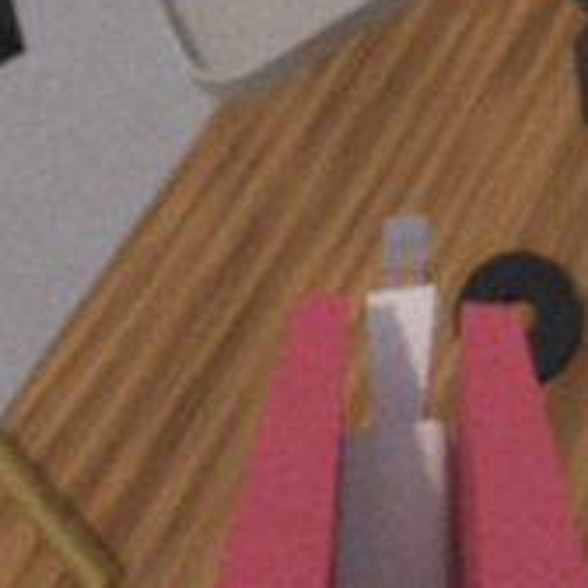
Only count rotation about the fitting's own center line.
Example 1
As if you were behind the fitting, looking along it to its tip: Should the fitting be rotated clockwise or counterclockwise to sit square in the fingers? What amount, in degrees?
Clockwise, 15.8 degrees

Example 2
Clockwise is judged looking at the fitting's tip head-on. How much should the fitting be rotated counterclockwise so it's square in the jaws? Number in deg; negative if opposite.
15.8
